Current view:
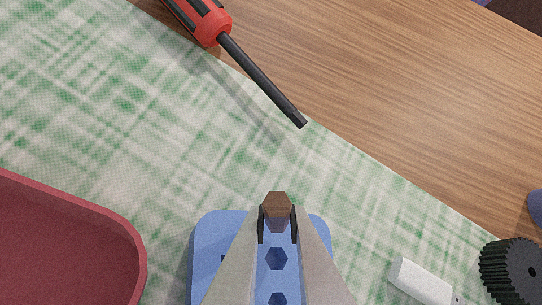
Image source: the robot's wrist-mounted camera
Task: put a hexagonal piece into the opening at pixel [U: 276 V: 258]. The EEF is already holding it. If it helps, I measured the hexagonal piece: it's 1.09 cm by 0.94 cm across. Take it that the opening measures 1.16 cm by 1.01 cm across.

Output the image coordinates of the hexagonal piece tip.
x=277, y=222

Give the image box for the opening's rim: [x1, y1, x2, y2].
[265, 247, 287, 269]

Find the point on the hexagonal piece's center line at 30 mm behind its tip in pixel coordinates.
x=276, y=208

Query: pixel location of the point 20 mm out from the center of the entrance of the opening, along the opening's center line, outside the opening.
x=292, y=254

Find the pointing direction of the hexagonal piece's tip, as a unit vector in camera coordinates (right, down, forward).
[0.02, 0.37, 0.93]

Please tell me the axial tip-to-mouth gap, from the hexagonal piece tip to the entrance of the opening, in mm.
9.5 mm

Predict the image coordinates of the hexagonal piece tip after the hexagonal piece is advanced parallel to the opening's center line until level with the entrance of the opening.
x=270, y=226

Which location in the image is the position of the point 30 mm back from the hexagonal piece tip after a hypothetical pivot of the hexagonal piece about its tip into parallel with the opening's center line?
x=303, y=208

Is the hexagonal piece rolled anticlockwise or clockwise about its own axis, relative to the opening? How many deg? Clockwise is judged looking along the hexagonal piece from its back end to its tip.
Clockwise, 1°

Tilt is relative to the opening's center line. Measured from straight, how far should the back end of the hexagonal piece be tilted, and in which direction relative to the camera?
18°, away from the camera

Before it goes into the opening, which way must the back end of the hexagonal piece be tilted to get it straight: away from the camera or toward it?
The back end must be tilted 18° away from the camera.

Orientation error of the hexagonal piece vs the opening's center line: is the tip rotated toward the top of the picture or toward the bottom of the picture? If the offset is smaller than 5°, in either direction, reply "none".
Down

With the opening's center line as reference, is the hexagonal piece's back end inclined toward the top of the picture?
Yes
